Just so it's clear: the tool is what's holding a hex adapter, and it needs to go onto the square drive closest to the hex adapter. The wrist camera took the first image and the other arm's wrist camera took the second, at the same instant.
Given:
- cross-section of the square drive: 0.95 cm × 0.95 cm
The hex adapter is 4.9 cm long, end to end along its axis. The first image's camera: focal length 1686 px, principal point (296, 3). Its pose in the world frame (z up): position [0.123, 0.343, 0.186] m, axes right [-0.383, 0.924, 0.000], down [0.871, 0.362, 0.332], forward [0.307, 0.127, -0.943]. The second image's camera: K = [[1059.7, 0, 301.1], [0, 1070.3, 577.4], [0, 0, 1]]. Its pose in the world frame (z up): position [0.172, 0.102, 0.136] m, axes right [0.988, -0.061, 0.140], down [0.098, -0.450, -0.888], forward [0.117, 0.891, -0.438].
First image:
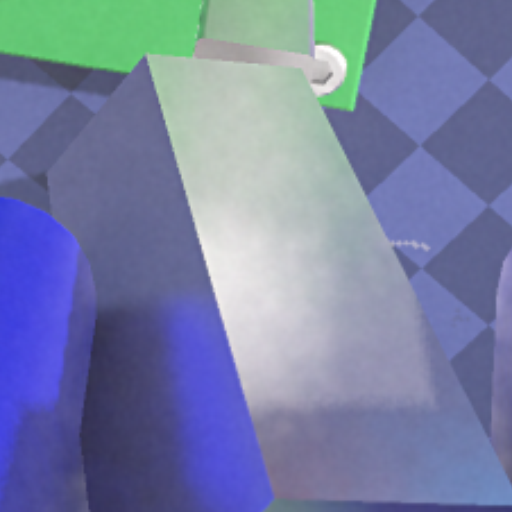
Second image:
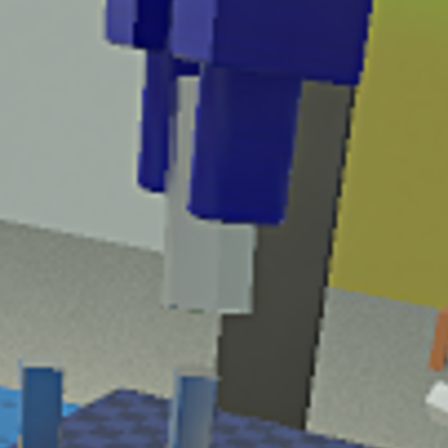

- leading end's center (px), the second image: (205, 310)
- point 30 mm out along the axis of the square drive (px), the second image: (208, 245)
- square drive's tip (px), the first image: (246, 101)
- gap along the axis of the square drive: 16 mm
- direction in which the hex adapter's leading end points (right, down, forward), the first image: [-0.19, -0.35, 0.92]
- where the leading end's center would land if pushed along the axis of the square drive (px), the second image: (199, 374)
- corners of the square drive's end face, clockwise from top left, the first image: (196, 36), (316, 56), (295, 164), (178, 145)
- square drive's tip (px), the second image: (196, 371)
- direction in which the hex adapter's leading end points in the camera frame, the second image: [-0.08, 0.96, 0.27]
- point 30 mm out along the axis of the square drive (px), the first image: (233, 287)

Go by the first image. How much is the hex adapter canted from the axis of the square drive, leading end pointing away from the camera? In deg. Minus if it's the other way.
0

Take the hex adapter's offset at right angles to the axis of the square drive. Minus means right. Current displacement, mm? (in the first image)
3 mm

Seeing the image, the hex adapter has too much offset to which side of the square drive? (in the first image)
The left
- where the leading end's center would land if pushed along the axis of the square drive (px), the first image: (212, 97)
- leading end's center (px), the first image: (201, 183)
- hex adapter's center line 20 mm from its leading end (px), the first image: (249, 333)
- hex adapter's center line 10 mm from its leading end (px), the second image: (207, 266)

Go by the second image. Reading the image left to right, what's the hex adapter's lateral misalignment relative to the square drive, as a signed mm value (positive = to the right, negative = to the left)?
+1 mm

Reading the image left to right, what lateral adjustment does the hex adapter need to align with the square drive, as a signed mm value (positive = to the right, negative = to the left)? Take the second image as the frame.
-1 mm

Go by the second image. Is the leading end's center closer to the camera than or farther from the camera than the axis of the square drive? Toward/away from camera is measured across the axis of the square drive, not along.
closer

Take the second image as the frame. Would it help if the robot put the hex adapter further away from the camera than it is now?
Yes
